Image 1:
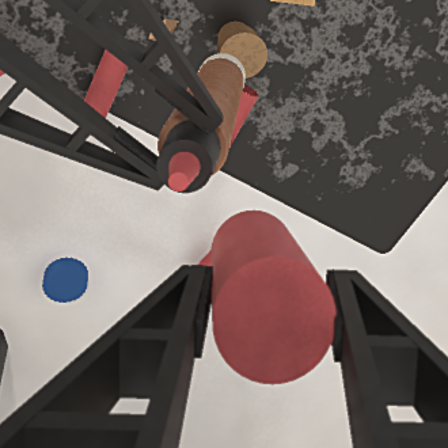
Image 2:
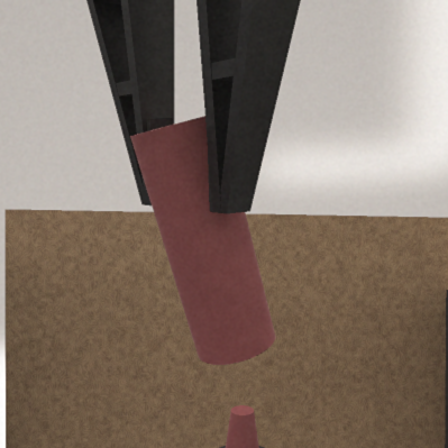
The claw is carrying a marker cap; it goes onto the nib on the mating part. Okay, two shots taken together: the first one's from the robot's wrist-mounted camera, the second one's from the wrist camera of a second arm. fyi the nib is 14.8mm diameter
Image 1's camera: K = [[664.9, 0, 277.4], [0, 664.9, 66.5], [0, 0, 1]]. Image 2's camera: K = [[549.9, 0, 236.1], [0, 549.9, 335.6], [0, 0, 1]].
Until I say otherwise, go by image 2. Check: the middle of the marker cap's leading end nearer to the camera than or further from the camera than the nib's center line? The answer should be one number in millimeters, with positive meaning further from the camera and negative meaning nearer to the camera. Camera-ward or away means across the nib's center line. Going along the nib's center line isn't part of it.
22
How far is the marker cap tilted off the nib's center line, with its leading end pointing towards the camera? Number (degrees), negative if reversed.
-5
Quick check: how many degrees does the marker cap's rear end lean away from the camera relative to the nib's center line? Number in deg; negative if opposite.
-5
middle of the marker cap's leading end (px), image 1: [252, 252]
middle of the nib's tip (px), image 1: [178, 182]
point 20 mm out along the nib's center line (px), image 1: [163, 217]
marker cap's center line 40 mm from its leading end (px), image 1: [269, 303]
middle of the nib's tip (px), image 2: [242, 410]
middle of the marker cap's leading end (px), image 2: [236, 346]
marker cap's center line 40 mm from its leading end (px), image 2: [187, 167]
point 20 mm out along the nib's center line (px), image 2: [242, 309]
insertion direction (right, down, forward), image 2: [0.00, 0.95, 0.30]
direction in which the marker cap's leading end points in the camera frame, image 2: [0.24, 0.89, 0.38]
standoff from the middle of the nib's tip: 6 mm
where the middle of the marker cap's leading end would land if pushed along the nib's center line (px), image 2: [236, 370]
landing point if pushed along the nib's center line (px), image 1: [253, 240]
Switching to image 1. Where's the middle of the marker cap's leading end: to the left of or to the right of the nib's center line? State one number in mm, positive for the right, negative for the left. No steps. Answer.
19
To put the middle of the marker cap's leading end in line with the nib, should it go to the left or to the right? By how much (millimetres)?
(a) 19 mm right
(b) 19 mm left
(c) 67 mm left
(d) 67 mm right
b
